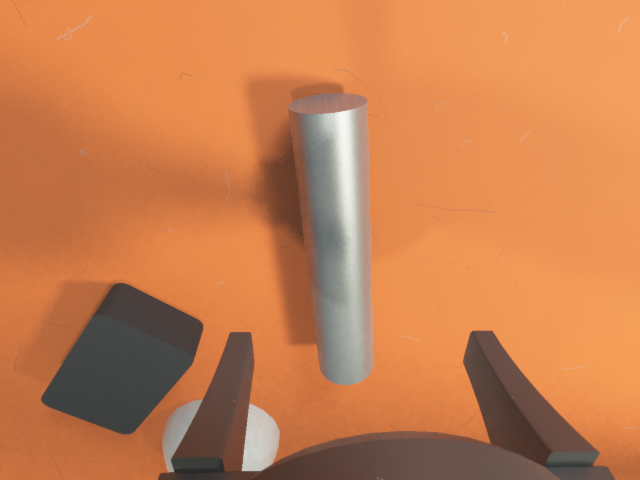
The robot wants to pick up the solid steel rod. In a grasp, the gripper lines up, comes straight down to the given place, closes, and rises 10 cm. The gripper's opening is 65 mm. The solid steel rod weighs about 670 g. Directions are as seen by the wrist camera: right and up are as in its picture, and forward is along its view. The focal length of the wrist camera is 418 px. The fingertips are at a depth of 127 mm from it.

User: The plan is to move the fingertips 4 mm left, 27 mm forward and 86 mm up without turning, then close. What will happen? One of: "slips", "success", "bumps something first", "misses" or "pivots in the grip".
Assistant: pivots in the grip

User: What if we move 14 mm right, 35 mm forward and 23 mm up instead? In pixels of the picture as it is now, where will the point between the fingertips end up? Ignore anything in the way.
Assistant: (387, 265)

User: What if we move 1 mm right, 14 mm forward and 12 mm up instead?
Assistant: (358, 302)

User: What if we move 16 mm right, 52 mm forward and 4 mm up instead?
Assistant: (386, 305)

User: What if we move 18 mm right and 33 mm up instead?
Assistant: (419, 239)

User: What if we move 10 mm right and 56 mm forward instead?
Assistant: (370, 315)

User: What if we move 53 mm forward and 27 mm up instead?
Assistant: (348, 253)

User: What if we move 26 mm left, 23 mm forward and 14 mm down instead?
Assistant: (282, 368)

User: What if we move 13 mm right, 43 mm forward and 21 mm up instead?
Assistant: (382, 267)
